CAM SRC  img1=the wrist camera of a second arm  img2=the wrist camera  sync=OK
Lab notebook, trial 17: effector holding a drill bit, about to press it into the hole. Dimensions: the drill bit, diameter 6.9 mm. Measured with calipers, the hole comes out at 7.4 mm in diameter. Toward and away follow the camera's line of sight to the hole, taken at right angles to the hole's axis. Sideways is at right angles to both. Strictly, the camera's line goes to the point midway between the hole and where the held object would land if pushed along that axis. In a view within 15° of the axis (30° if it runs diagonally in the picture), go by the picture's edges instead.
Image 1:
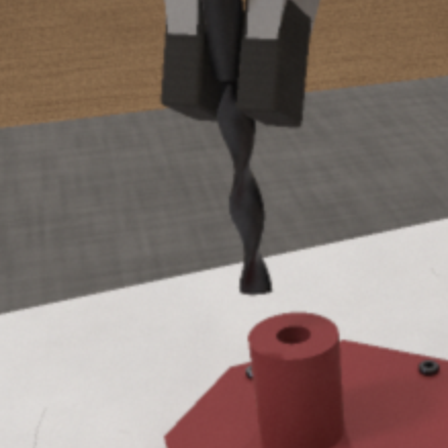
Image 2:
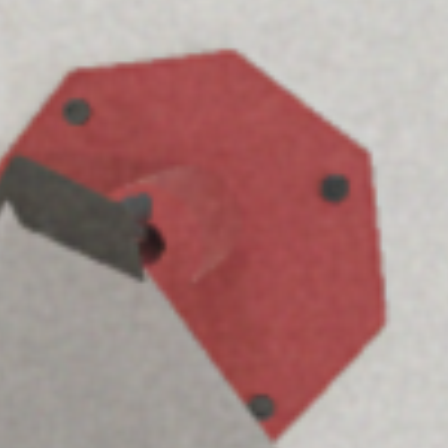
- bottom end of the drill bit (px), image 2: [141, 215]
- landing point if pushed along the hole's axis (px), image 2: [162, 205]
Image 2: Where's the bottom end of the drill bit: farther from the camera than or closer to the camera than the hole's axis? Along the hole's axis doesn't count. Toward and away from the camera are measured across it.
closer
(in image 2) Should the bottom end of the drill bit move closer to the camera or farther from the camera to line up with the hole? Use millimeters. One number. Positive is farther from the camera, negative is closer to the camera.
5.9
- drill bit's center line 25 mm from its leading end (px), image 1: [242, 173]
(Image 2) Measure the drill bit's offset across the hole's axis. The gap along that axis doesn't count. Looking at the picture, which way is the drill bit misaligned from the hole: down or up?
Up
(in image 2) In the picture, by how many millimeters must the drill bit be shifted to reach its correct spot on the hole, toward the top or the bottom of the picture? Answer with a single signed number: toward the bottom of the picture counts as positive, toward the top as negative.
+4.0 mm
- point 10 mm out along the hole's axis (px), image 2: [119, 256]
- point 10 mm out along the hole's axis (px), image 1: [289, 292]
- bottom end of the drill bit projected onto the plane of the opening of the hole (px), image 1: [260, 332]
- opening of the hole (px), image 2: [142, 244]
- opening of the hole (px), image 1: [293, 334]
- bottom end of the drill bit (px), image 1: [256, 291]
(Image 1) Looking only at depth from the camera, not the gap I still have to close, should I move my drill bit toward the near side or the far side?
Toward the near side.
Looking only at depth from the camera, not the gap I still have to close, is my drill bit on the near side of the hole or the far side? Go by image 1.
It's on the far side.
